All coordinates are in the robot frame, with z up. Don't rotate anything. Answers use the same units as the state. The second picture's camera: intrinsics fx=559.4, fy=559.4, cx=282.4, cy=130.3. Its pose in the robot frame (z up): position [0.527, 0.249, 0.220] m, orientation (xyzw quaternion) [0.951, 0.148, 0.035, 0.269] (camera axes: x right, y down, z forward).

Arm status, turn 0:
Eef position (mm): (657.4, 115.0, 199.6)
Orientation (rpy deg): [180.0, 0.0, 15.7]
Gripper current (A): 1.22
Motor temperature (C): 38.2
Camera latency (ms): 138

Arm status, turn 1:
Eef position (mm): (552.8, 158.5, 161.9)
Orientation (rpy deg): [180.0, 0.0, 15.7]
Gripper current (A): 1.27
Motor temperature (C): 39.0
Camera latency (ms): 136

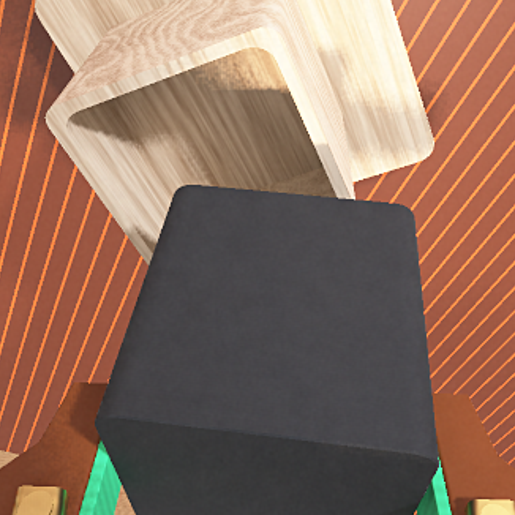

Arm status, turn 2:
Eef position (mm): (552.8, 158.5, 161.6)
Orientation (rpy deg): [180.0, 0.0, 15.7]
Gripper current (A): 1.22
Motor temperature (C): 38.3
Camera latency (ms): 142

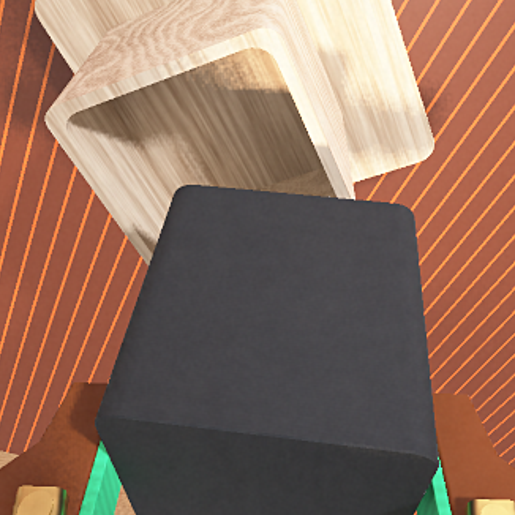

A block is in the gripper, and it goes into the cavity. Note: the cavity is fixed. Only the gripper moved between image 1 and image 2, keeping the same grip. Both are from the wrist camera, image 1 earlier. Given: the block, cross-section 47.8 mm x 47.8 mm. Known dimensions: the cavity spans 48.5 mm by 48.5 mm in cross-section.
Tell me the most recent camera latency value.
142 ms
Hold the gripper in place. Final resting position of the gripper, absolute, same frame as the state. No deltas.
(552.8, 158.5, 161.6)
